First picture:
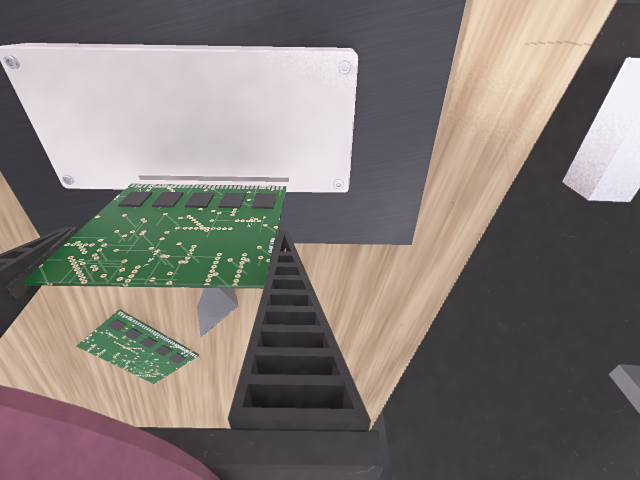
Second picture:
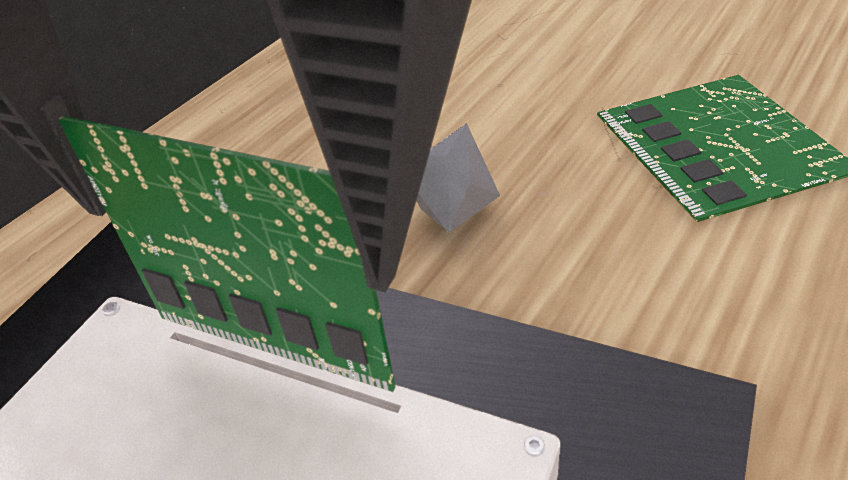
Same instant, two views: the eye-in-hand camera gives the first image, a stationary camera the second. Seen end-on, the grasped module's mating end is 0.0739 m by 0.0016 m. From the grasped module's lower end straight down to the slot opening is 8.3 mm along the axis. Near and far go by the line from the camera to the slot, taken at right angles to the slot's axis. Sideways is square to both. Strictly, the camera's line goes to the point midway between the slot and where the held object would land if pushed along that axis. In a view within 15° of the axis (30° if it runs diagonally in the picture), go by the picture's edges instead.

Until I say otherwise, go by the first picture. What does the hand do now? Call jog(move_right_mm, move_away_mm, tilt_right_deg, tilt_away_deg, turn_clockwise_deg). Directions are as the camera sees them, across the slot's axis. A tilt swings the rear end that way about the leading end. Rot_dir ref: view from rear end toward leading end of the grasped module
jog(0.0, 0.0, 0, 0, 0)
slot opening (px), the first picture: [214, 178]
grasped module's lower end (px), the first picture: [209, 186]
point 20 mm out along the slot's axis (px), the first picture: [201, 197]
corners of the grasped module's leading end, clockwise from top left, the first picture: [134, 183], [283, 185], [283, 188], [135, 186]
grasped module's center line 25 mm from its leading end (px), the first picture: [191, 212]
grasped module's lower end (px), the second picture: [271, 351]
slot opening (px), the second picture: [278, 369]
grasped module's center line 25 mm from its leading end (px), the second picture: [247, 288]
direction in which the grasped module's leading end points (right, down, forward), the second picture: [0.09, 0.73, 0.68]
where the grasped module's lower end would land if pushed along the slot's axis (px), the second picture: [278, 369]
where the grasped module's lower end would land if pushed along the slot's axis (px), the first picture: [214, 178]

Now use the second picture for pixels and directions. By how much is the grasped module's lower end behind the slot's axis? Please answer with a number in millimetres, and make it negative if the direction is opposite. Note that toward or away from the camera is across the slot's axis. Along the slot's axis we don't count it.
0
